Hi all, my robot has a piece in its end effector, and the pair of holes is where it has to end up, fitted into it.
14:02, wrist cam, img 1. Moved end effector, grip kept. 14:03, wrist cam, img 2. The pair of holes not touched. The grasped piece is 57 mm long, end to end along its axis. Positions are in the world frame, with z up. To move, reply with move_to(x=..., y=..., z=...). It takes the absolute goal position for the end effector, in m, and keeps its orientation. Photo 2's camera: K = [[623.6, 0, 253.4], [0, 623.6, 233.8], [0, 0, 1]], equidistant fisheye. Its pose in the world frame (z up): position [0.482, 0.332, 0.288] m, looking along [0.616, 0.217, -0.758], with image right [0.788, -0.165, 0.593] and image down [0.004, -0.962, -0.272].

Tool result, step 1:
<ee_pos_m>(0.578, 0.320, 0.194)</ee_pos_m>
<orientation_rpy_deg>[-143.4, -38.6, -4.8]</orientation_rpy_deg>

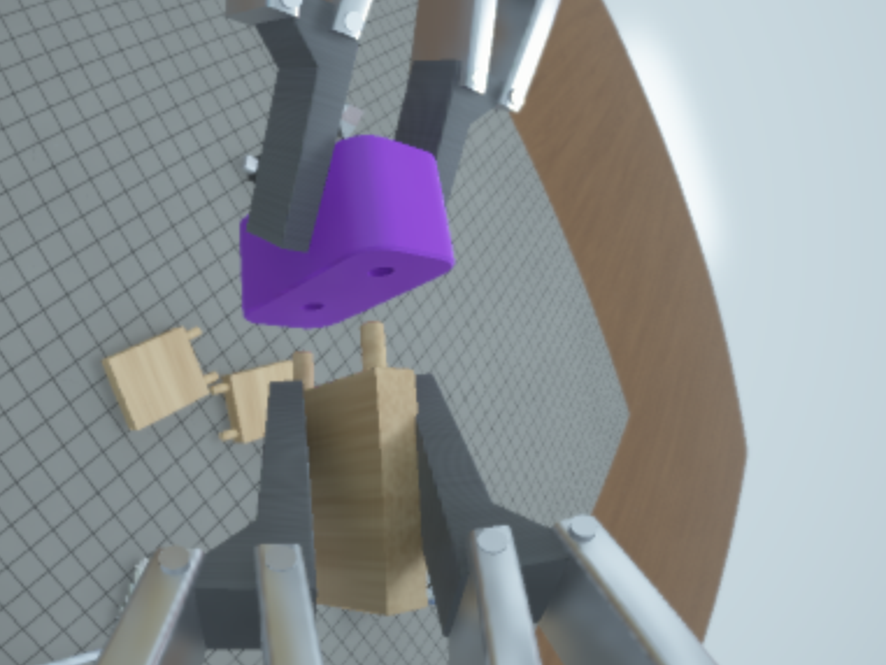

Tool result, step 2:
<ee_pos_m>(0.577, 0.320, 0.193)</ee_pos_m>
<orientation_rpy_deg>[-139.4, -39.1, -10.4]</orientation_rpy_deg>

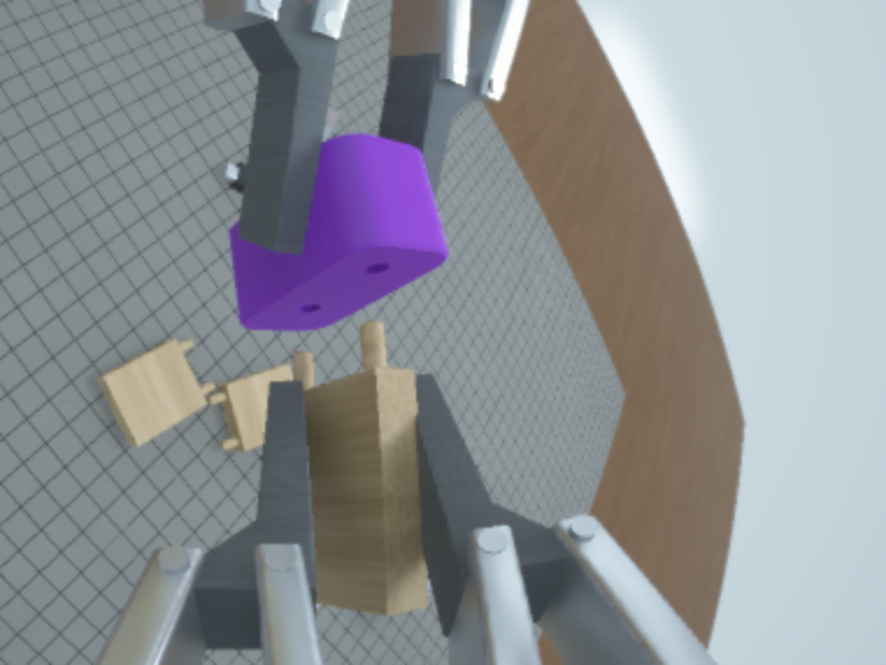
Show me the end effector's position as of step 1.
(0.578, 0.320, 0.194)
